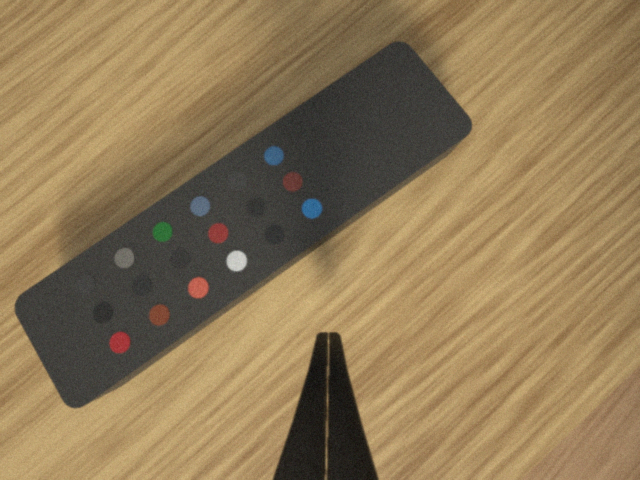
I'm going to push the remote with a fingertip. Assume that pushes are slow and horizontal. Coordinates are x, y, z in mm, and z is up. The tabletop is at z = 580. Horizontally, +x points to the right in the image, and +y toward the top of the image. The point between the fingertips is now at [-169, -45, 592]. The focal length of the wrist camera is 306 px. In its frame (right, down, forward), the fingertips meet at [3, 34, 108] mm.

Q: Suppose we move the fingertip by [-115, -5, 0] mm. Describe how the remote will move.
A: It slides, and turns clockwise by about 15° (seen from above).

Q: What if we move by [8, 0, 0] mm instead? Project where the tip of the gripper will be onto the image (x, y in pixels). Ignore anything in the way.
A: [352, 336]

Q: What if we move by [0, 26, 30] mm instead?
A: [327, 255]

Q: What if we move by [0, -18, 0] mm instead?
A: [328, 390]
